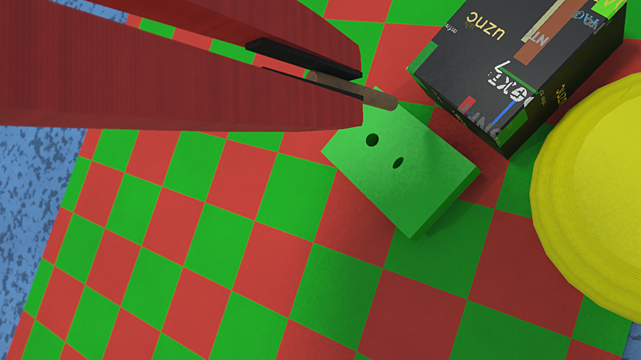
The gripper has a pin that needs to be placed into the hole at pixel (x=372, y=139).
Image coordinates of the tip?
[392, 103]
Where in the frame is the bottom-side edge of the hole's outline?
[372, 146]
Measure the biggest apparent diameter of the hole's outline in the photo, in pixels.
14 px
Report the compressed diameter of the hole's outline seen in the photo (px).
12 px
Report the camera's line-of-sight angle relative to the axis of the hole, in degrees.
29°
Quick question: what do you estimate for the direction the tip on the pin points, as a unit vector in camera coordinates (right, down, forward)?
[0.64, 0.03, 0.76]
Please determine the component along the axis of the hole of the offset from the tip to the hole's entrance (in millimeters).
21.9 mm
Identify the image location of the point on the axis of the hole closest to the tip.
[343, 119]
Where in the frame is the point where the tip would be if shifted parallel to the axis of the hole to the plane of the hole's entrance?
[416, 126]
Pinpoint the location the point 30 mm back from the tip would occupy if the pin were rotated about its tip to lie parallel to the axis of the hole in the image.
[346, 59]
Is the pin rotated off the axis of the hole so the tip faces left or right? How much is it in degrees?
right, 11°
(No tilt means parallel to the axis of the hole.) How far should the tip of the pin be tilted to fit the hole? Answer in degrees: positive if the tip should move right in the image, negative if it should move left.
-11°
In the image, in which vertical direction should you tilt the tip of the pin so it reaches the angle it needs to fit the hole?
Down
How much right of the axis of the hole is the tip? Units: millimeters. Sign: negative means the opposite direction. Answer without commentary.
15.8
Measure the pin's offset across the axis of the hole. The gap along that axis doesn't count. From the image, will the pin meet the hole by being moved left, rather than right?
Yes
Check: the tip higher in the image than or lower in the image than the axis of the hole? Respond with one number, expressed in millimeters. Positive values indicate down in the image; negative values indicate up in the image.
-1.8
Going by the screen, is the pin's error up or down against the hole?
The error is up on the screen.
